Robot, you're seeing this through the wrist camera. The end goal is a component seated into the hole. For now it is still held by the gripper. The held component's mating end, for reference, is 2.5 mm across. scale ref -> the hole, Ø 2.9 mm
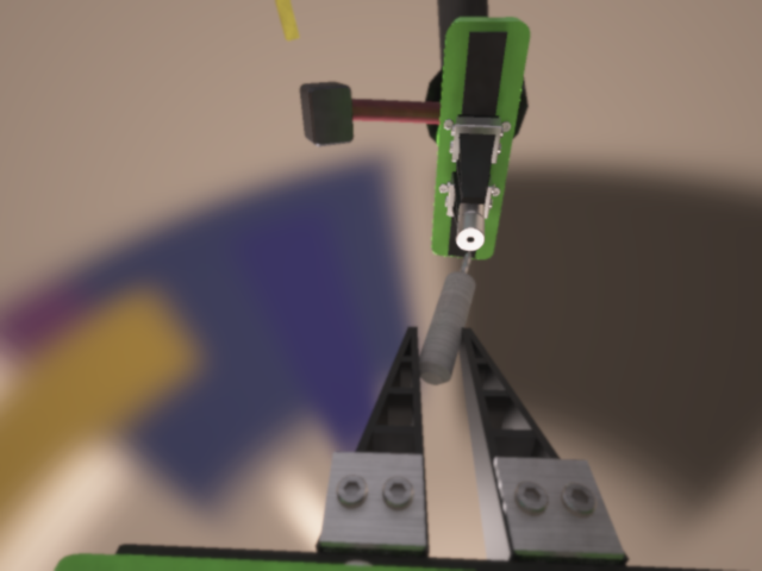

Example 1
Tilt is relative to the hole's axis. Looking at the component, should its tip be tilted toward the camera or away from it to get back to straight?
away

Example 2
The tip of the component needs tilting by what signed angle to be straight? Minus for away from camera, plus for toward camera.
-6°

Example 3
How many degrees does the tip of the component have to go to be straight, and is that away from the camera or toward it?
6°, away from the camera

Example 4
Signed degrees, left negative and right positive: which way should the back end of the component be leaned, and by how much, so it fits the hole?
+9°

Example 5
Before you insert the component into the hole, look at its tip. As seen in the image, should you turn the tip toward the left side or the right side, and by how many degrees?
The left side, 9 degrees

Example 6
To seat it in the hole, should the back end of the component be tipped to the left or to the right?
right
